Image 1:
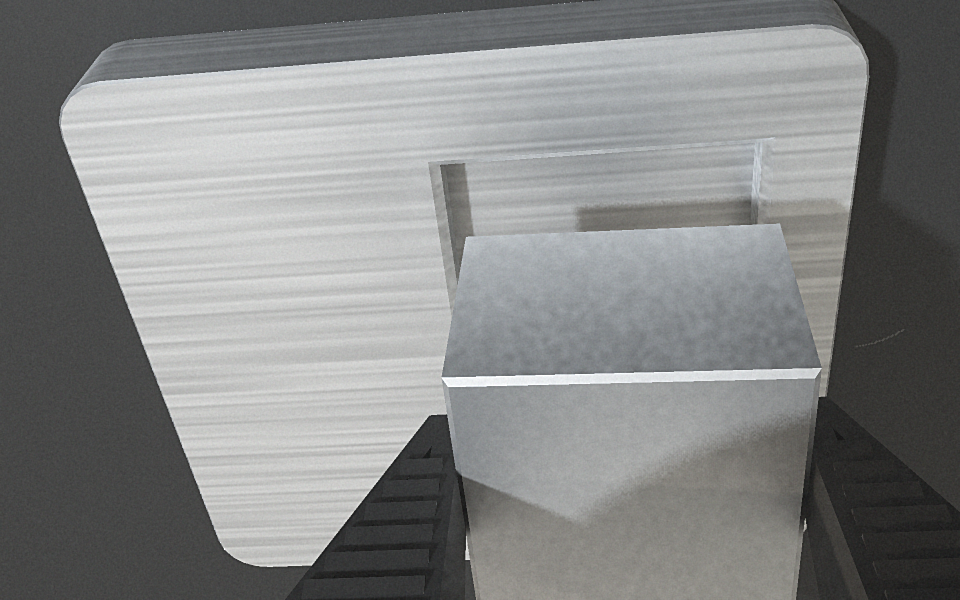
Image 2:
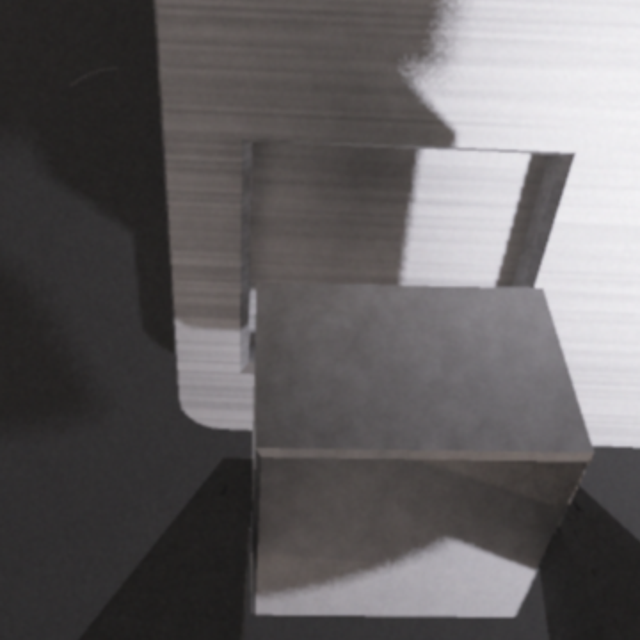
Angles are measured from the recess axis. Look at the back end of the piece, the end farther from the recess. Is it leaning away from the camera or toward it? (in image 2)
Away
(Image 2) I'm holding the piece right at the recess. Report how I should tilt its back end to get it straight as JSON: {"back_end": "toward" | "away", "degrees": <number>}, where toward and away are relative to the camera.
{"back_end": "toward", "degrees": 3}
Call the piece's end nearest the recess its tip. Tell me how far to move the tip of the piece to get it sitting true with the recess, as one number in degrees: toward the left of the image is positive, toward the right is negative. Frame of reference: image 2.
-2°
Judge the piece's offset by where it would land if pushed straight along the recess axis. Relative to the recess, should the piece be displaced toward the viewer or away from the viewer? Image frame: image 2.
Toward the viewer
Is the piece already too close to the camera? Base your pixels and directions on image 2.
No
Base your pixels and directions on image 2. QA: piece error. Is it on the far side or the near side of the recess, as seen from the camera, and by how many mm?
Far side, 3.4 mm
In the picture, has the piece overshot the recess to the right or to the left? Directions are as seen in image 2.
It has overshot to the left.
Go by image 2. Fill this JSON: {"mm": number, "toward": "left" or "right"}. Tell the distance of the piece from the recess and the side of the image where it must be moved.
{"mm": 2.1, "toward": "right"}
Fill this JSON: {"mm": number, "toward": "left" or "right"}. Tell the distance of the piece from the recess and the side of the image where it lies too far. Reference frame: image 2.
{"mm": 2.1, "toward": "left"}
